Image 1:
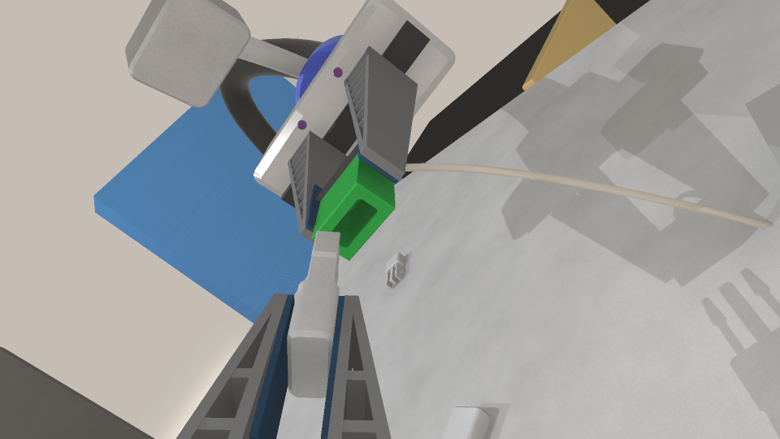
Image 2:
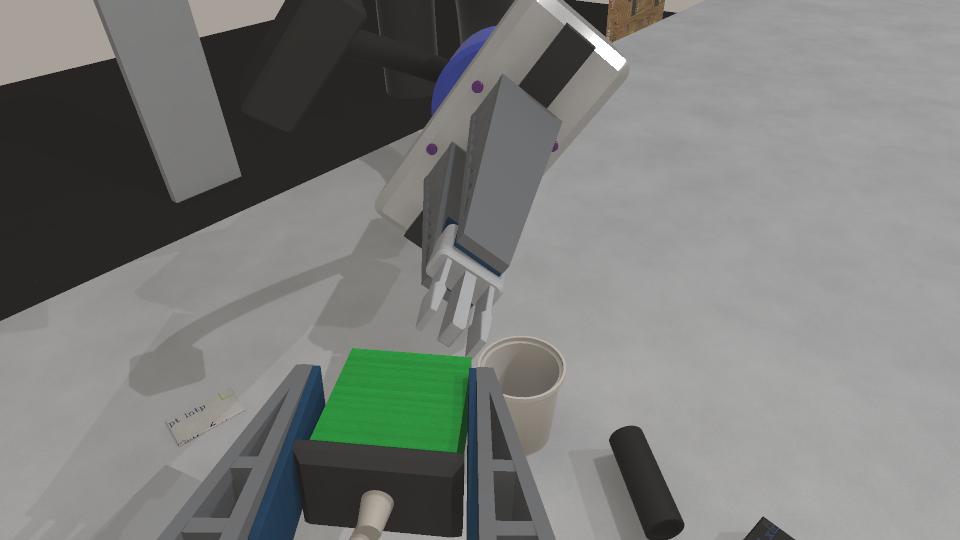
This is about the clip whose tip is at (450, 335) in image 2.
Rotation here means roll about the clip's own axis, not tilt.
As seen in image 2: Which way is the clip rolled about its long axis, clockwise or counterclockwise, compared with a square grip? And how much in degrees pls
3 deg counterclockwise

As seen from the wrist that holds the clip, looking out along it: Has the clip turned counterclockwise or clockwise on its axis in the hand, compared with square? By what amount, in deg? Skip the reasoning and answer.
3 deg clockwise
